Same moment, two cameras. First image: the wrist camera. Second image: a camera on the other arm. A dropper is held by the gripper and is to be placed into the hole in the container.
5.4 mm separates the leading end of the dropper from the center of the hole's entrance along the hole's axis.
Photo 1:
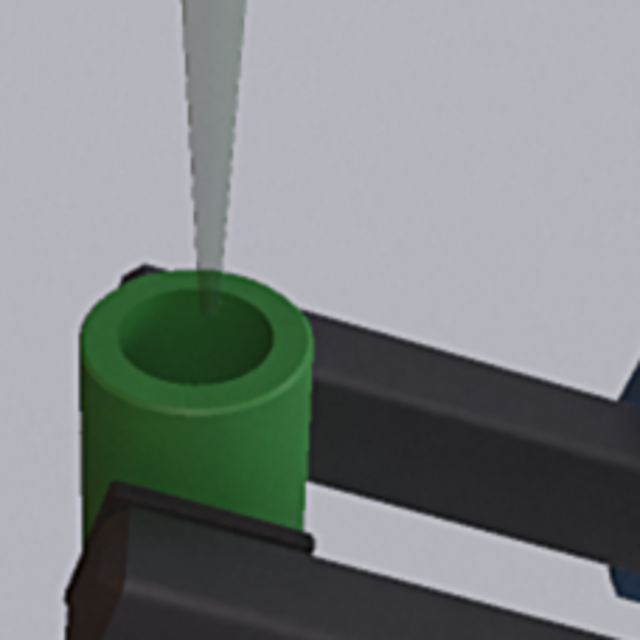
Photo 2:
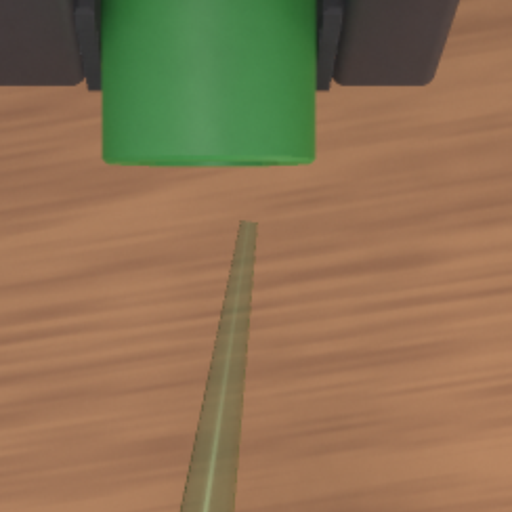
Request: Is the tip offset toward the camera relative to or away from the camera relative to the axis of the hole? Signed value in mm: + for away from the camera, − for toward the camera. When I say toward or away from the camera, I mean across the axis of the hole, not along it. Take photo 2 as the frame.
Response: -1.1
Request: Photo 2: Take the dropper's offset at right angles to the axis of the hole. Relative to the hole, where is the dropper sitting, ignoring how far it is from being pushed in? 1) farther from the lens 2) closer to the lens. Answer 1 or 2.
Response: 2
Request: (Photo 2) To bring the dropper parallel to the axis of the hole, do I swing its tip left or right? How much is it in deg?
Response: Left, 8°
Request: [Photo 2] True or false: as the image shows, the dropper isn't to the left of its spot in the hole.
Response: True
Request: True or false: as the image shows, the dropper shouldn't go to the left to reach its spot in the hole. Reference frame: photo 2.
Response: False
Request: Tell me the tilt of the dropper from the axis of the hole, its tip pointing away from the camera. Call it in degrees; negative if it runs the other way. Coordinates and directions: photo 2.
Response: 0
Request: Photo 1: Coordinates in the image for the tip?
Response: (209, 311)
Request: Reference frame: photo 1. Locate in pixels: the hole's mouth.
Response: (195, 335)
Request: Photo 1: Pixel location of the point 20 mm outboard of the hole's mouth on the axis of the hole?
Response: (198, 135)
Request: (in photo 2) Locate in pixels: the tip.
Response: (249, 221)
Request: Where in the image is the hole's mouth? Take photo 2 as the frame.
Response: (208, 163)
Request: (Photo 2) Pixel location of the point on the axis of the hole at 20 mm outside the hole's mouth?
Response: (208, 376)
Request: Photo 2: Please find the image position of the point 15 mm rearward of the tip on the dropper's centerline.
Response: (226, 380)
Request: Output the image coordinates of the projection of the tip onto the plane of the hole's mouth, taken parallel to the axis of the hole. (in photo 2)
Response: (249, 163)
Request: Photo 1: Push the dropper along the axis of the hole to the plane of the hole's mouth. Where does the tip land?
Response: (208, 363)
